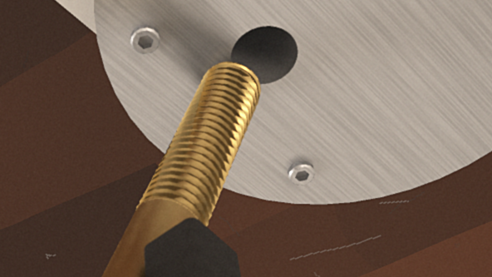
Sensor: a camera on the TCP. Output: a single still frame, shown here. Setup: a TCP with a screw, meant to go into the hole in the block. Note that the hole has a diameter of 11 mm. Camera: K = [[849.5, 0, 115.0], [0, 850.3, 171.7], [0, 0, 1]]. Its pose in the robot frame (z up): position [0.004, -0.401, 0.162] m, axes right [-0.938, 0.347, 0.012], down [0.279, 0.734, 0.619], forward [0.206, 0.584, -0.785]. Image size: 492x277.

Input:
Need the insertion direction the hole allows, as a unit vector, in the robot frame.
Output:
[0.00, 0.00, -1.00]
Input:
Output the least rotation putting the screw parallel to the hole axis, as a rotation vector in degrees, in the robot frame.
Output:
[-5, -20, 0]
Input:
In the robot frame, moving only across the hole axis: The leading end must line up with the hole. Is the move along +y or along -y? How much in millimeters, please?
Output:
-y, 2.6 mm
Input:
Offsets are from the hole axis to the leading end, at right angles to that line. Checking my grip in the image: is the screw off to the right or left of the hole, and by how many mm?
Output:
Left, 6.2 mm
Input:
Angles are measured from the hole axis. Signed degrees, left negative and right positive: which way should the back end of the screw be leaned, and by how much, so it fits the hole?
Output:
+21°
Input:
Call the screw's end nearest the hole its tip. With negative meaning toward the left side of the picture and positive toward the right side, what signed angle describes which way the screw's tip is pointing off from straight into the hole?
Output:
+21°
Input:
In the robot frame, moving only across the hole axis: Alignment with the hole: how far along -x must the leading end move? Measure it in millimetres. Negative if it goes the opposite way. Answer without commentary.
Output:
6.3
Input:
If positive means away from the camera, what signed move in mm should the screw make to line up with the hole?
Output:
-2.9 mm
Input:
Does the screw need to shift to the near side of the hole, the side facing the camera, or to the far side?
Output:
near
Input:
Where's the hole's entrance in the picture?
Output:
(264, 55)
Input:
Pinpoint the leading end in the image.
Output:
(232, 85)
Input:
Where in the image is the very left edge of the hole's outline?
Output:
(231, 64)
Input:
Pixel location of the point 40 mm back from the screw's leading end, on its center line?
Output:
(157, 249)
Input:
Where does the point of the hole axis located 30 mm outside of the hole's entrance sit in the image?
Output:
(297, 168)
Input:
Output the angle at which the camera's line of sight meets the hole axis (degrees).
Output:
32°
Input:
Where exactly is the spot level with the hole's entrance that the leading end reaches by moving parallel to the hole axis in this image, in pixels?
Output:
(231, 80)
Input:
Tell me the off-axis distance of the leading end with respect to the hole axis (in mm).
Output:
6.8 mm
